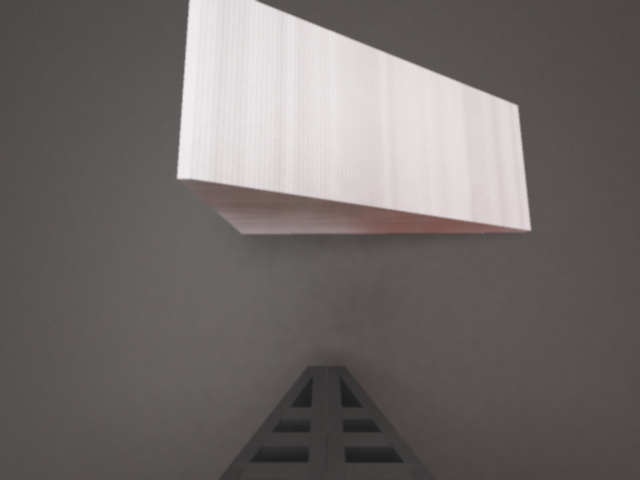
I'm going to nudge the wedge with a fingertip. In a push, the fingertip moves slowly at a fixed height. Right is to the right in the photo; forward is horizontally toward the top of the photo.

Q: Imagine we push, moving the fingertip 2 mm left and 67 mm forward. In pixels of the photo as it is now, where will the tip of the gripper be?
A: [316, 118]

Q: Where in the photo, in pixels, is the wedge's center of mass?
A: [342, 148]

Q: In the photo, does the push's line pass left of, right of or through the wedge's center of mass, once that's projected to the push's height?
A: Left of it

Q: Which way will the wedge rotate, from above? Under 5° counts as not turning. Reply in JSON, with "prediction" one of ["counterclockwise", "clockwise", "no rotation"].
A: {"prediction": "clockwise"}

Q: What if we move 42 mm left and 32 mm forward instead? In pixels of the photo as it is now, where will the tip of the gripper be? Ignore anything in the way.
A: [157, 248]

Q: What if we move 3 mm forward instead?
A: [326, 367]
